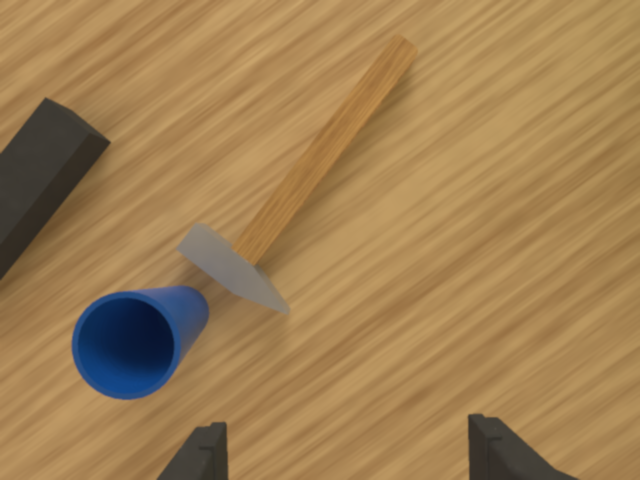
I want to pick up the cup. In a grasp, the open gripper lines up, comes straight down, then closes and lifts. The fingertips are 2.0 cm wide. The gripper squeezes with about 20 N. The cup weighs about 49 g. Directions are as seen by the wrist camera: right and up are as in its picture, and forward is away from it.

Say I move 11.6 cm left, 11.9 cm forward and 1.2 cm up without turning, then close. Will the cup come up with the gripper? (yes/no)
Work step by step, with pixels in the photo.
Open fingertips: (85, 334) and (211, 330)
Their height above the table: 6.6 cm
Way in: clear.
The fingers overlap it by 2.6 cm from their tips.
Width at the pads: 5.8 cm
Once gripped, the pads press on it head-on.
Weight: about 49 g
Center of mass: (159, 326), 0.1 cm horizontally from the middle of where it's gripped
The pads can hold that.
Answer: yes

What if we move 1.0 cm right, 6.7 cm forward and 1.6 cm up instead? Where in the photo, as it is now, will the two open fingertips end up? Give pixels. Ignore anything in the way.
(280, 349) and (438, 344)
